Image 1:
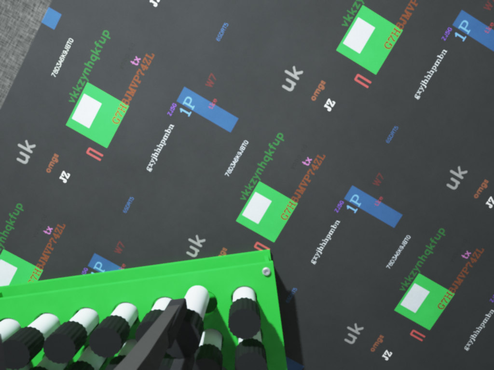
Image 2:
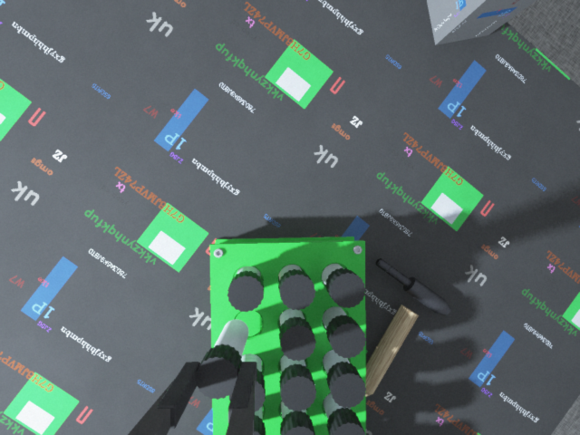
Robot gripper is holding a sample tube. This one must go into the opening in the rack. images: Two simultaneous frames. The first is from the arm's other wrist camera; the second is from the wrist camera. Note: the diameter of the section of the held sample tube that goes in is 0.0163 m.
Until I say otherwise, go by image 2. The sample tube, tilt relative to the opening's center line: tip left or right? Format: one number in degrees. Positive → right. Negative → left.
5
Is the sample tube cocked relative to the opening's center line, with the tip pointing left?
No
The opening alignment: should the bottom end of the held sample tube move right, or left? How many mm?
Right, 7.1 mm
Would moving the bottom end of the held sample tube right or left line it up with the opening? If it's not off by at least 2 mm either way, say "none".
Right
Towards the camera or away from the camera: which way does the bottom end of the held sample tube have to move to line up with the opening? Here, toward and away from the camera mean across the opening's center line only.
Towards
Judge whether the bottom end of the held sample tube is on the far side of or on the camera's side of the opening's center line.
Far side
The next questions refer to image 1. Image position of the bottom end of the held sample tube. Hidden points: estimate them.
(198, 296)
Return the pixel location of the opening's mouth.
(204, 304)
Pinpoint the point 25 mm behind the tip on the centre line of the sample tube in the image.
(191, 312)
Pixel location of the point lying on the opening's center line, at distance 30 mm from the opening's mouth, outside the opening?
(198, 328)
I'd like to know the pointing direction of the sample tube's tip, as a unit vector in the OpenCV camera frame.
[0.01, -0.02, 1.00]
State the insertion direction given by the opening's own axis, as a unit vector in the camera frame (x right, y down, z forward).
[0.00, -0.11, 0.99]
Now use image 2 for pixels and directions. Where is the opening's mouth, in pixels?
(248, 324)
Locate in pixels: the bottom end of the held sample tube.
(236, 331)
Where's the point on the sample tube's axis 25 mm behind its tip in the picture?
(229, 348)
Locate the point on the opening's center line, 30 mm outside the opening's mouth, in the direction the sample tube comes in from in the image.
(246, 344)
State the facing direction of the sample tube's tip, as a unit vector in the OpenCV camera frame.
[0.01, -0.02, 1.00]
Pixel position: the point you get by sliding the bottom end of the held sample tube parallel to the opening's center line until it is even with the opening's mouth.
(236, 329)
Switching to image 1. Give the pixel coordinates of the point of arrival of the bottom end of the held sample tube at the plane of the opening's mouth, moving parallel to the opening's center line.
(198, 294)
